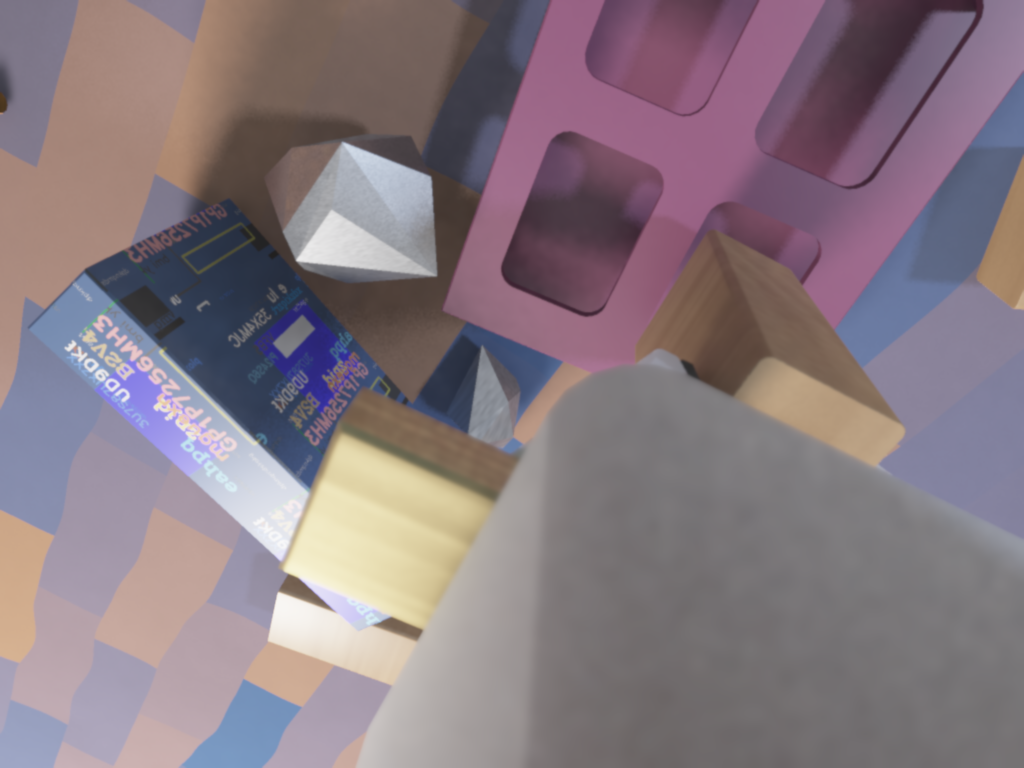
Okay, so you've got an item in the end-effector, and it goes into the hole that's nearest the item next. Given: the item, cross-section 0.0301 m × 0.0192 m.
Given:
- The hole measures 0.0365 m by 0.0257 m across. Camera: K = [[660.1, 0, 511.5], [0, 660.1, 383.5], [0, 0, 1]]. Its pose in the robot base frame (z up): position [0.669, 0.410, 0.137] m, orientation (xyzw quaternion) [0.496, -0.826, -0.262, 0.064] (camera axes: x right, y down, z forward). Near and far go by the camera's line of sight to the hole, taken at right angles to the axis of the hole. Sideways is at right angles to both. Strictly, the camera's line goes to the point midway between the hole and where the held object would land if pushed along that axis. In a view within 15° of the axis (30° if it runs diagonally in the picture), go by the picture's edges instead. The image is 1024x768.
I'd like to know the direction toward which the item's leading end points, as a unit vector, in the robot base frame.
[-0.06, 0.02, -1.00]
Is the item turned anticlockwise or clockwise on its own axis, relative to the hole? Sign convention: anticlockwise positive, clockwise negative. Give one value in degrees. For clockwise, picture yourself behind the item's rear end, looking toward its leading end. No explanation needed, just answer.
-4
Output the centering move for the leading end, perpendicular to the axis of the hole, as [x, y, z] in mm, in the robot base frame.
[-2.5, -4.4, 0.0]
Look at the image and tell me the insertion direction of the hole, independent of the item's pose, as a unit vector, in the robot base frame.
[0.00, 0.00, -1.00]
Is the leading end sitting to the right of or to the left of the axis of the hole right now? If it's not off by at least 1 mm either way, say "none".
left
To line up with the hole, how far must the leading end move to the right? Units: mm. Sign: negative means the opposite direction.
4.7
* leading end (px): (709, 312)
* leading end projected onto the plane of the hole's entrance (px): (705, 293)
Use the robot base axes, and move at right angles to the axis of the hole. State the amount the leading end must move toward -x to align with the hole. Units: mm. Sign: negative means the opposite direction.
2.5
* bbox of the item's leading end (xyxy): [632, 226, 795, 389]
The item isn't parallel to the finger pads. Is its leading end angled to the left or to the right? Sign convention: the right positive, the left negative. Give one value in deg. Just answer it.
3
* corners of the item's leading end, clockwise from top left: (710, 226), (795, 271), (709, 389), (632, 349)
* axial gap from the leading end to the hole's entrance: 10.6 mm
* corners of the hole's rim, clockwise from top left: (718, 194), (830, 243), (737, 381), (638, 340)
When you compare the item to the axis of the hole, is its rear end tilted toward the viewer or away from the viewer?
toward
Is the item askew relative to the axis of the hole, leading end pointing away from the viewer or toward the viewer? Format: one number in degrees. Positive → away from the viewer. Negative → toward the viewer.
4
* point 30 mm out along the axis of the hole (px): (749, 357)
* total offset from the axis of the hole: 5.1 mm
